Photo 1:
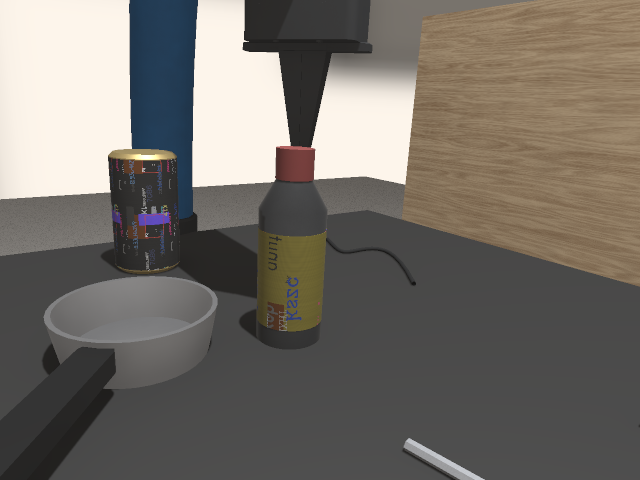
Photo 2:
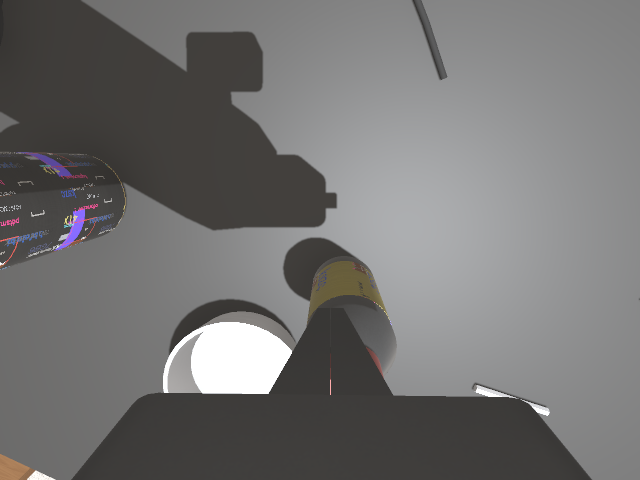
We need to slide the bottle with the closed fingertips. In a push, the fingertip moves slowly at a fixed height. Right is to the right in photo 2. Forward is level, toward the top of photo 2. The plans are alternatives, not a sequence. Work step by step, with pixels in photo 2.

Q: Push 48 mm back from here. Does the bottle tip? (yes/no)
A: Center of mass: [347, 317]
Path: [330, 313] to [330, 407]
The push is 134 mm up, and the edge of the base is 25 mm past the center of mass.
Tipping takes table friction over about 0.2, and most tables have more.
Answer: yes

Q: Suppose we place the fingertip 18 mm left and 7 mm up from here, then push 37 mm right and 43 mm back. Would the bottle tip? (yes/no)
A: Center of mass: [347, 317]
Path: [289, 319] to [371, 409]
The push is 141 mm up, and the edge of the base is 25 mm past the center of mass.
Tipping takes table friction over about 0.2, and most tables have more.
Answer: yes
